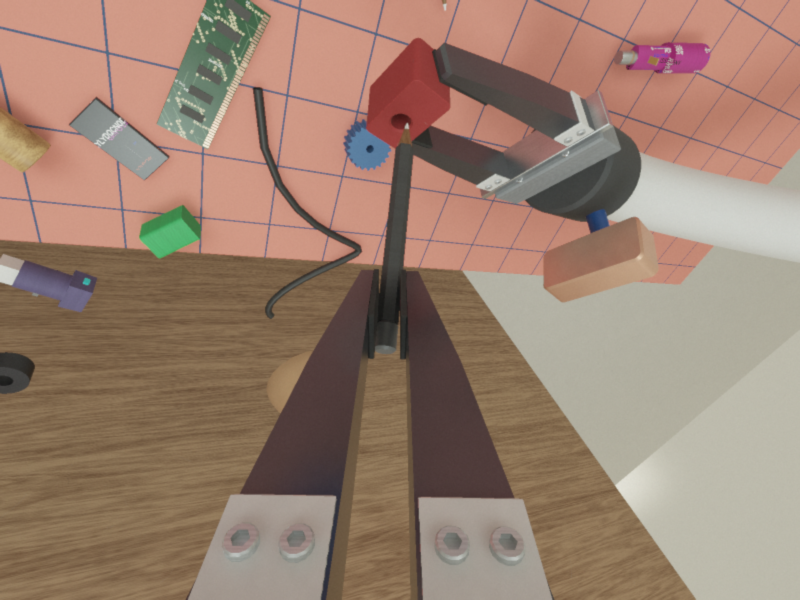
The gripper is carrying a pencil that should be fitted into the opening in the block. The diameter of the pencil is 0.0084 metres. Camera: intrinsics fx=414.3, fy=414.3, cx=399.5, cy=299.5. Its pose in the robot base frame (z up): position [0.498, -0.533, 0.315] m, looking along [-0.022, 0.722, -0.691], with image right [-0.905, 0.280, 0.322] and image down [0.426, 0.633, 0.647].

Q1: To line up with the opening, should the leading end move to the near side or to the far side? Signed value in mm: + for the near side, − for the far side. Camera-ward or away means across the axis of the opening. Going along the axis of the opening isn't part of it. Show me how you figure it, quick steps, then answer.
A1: Leading end at (407, 124), opening at (400, 123)
Gap along the axis ≈ 2.6 mm
Pushed straight in, it lands at (407, 120)
Its miss has a component of 3.6 px to the near side
Scale that way ≈ 1.69 px/mm
Offset = 3.6 / 1.69 = 2.1 mm
Answer: -2.1
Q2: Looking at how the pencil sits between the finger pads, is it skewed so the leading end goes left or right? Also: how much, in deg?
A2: 4 degrees right
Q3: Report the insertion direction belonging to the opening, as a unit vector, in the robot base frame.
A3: [-0.43, -0.29, -0.85]
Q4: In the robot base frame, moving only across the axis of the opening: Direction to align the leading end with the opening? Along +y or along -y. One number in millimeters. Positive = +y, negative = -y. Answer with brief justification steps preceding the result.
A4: Move right ≈ -3.0 mm, along [-0.89, 0.31, 0.34]
Move to the far side ≈ 2.1 mm, along [0.17, 0.90, -0.39]
y: -3.0 × 0.31 + 2.1 × 0.9 = 1.0 mm
Answer: 1.0
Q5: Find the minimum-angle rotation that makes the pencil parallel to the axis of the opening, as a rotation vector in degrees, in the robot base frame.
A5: [-1, -2, 1]
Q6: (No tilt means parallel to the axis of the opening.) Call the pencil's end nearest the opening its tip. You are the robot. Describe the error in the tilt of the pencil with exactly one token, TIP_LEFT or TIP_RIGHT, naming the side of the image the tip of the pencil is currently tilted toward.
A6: TIP_RIGHT
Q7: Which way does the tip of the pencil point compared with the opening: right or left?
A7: Right
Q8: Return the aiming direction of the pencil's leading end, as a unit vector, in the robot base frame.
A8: [-0.47, -0.27, -0.84]
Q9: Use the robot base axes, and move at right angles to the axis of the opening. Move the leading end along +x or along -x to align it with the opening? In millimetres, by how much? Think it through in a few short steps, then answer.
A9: Move right ≈ -3.0 mm, along [-0.89, 0.31, 0.34]
Move to the far side ≈ 2.1 mm, along [0.17, 0.90, -0.39]
x: -3.0 × -0.89 + 2.1 × 0.17 = 3.0 mm
Answer: 3.0 mm +x
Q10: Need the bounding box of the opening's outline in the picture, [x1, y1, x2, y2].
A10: [390, 115, 410, 130]
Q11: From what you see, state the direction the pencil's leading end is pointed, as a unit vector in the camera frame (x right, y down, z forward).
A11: [0.08, -0.92, 0.39]
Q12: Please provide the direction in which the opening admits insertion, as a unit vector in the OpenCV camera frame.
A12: [0.04, -0.92, 0.39]
